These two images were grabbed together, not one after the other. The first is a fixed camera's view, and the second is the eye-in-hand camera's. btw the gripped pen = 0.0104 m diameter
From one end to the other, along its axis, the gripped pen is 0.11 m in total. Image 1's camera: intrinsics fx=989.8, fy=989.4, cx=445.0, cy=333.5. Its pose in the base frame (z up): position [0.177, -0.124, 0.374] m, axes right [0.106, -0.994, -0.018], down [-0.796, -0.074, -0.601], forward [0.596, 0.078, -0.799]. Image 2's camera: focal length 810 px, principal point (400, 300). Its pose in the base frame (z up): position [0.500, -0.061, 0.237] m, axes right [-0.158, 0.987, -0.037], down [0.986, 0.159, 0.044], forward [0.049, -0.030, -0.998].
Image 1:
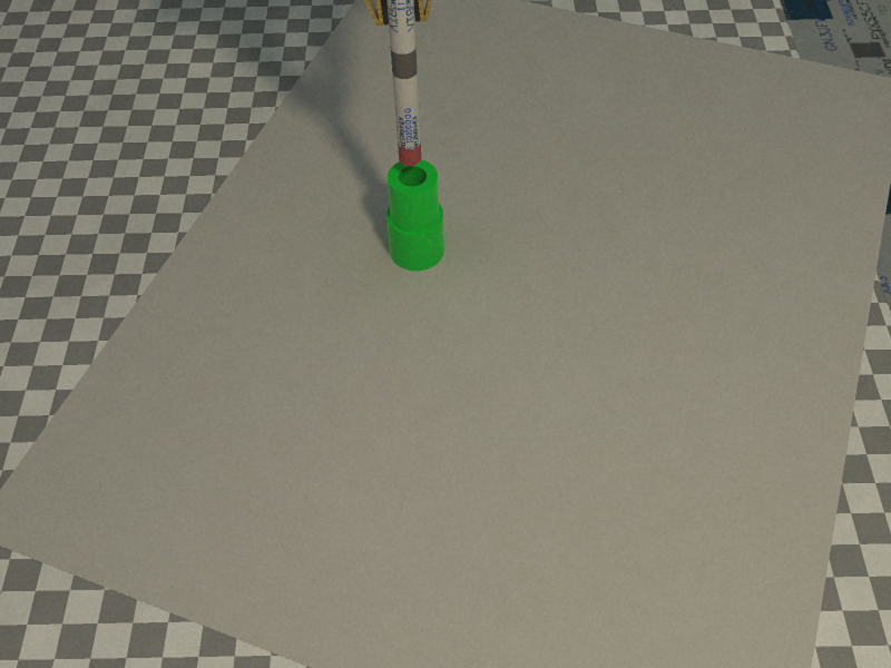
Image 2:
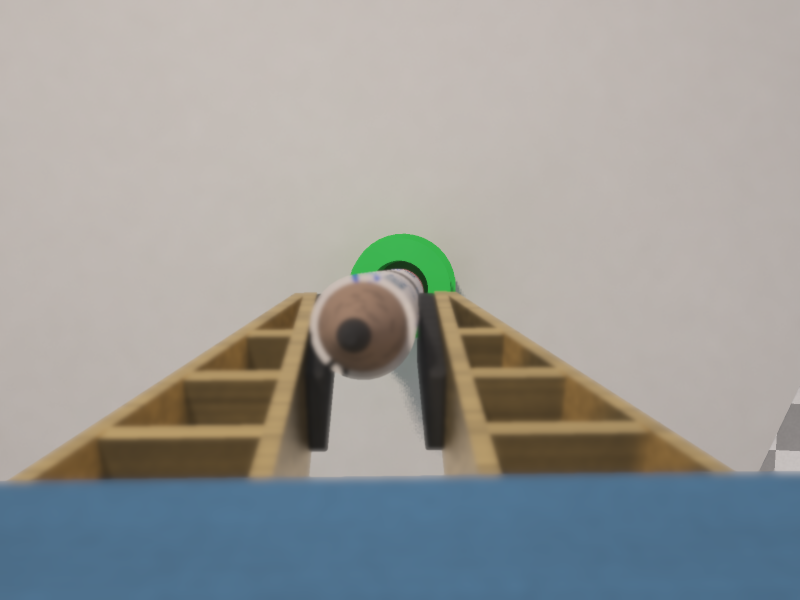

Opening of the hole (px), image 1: (412, 176)
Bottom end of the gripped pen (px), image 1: (410, 159)
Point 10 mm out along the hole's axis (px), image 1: (411, 160)
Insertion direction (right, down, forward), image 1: [0.02, 0.60, 0.80]
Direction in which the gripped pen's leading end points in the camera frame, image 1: [0.02, 0.60, 0.80]
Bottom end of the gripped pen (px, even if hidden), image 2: (399, 292)
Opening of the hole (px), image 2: (399, 289)
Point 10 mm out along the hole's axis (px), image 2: (397, 291)
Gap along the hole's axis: 10 mm
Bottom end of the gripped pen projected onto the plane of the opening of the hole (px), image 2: (401, 291)
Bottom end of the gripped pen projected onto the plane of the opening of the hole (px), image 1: (411, 175)
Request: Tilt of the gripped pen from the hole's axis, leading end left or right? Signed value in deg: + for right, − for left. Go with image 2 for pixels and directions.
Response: 0
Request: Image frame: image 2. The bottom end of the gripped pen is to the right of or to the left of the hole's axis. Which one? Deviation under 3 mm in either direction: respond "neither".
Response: neither
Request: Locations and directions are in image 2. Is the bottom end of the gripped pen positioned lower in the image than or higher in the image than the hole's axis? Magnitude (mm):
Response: 0 mm
